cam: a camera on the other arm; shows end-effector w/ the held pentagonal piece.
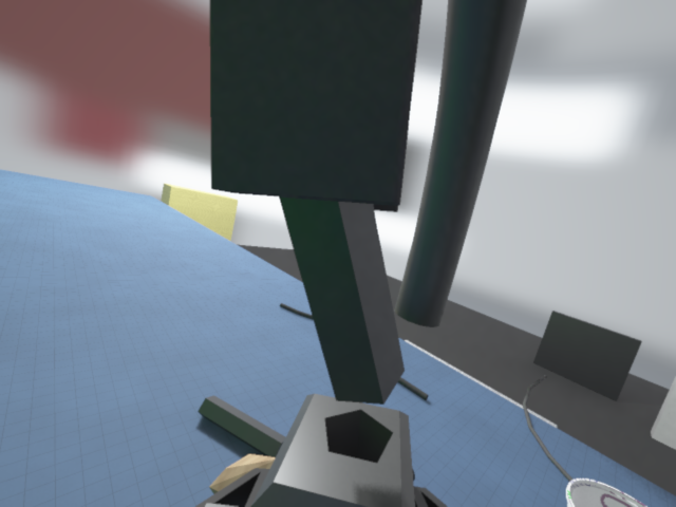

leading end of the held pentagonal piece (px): (366, 377)
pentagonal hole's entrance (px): (356, 433)
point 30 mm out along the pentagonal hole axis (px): (371, 288)
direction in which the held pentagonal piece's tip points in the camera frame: [0.22, 0.93, 0.28]
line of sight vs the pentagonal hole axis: 52 deg
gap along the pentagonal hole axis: 14 mm
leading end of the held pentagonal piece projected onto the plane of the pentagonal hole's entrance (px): (359, 447)
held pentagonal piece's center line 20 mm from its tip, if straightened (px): (377, 270)

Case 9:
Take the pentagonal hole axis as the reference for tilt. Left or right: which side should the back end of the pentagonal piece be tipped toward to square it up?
Right

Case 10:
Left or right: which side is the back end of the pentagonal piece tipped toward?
Left

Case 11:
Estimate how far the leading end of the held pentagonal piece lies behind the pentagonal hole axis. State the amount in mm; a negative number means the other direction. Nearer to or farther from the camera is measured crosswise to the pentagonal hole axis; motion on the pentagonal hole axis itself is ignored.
-4

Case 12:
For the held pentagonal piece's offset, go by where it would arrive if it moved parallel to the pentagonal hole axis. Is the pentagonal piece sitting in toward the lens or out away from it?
in

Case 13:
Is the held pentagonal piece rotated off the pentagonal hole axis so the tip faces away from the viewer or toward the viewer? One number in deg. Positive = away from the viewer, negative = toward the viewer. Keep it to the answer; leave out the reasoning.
12

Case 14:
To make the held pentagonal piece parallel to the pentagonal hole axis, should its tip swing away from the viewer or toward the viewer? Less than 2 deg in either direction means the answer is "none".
toward

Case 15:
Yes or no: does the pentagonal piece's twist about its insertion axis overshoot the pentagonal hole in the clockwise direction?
Yes

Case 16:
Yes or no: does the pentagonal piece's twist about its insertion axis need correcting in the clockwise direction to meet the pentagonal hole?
No
